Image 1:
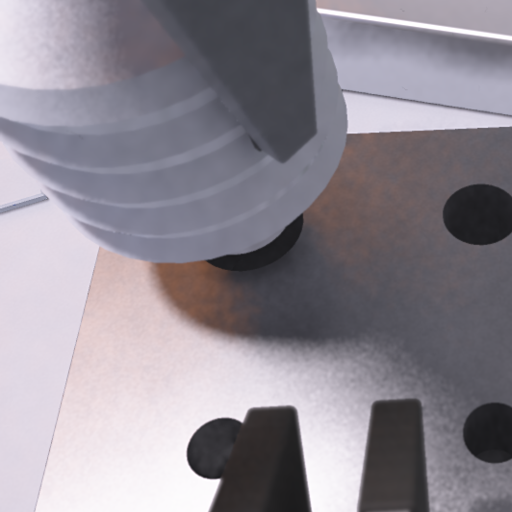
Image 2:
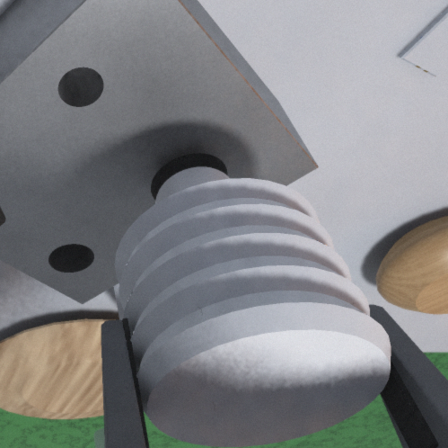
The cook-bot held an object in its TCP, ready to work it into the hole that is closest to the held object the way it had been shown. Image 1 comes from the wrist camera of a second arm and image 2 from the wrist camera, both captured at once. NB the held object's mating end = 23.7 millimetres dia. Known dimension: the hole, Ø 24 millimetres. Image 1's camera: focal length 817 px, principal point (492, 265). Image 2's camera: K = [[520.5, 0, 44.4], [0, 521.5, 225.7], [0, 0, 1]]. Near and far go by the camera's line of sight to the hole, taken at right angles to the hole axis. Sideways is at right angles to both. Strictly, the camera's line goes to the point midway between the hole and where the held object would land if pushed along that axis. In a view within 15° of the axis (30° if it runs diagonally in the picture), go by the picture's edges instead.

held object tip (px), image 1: (240, 208)
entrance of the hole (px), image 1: (248, 224)
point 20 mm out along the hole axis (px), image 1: (222, 165)
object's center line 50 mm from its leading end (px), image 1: (147, 36)
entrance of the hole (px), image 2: (188, 182)
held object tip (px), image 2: (193, 196)
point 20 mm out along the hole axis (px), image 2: (205, 230)
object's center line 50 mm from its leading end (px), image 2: (241, 333)
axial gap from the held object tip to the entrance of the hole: 6 mm
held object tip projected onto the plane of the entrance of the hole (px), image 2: (188, 182)
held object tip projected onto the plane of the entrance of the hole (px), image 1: (247, 225)
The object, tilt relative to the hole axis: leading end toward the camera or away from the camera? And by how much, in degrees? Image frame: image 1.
away, 3.3 degrees
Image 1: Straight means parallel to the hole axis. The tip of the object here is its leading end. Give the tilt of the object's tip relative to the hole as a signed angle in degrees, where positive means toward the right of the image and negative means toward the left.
+3.1°
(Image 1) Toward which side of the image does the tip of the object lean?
Right
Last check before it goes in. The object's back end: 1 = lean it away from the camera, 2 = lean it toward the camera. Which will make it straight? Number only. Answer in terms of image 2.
1
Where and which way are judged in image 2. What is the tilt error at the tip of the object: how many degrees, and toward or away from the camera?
4.6° away from the camera
